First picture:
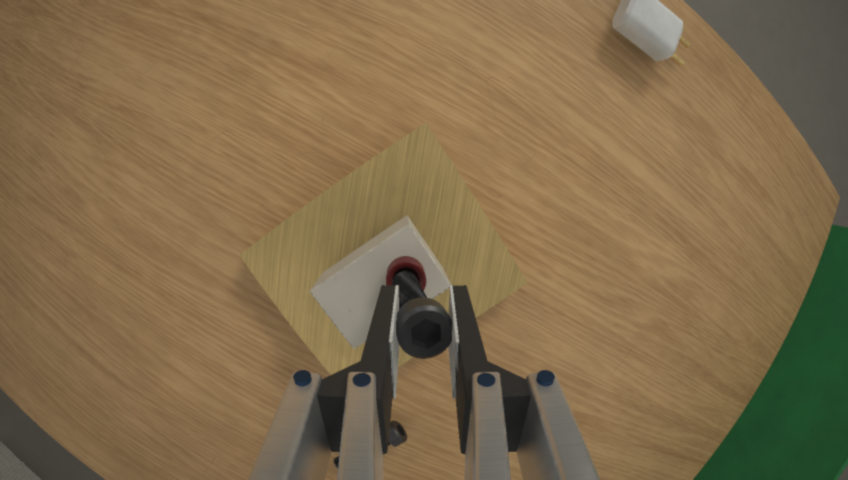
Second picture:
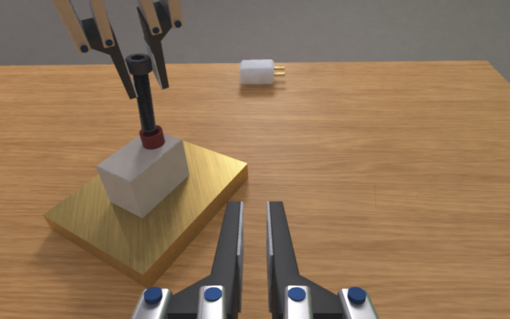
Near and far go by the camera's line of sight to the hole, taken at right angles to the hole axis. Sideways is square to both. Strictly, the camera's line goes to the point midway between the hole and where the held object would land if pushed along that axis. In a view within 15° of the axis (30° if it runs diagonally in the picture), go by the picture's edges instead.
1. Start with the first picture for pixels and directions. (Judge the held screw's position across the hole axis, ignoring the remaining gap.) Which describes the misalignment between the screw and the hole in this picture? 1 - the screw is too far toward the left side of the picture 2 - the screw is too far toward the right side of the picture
1
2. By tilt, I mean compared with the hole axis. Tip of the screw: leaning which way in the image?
Left
